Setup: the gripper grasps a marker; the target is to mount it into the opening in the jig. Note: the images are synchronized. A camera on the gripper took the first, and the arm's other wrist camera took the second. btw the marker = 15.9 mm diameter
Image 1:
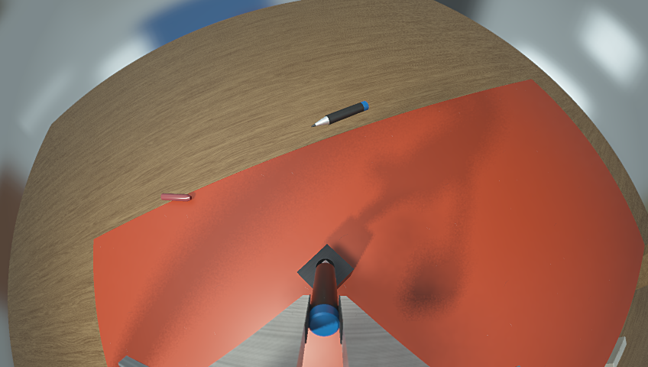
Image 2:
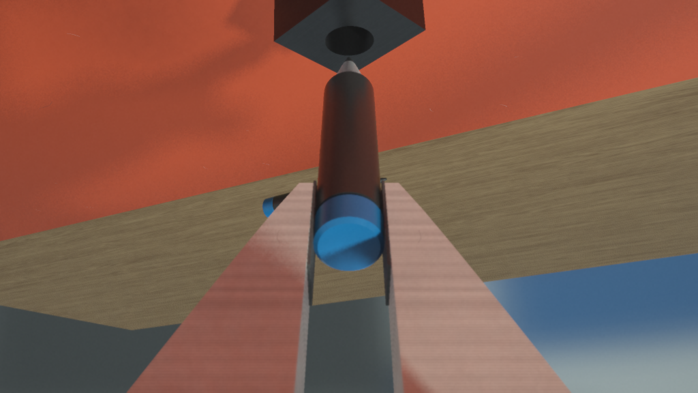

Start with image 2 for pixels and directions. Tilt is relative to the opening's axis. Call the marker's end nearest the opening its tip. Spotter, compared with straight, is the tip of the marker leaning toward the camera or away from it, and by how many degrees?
Away from the camera, 32°
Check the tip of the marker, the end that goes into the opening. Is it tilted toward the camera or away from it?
Away from it
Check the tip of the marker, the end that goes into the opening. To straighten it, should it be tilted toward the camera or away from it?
Toward the camera
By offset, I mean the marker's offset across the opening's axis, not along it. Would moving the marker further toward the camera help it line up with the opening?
Yes
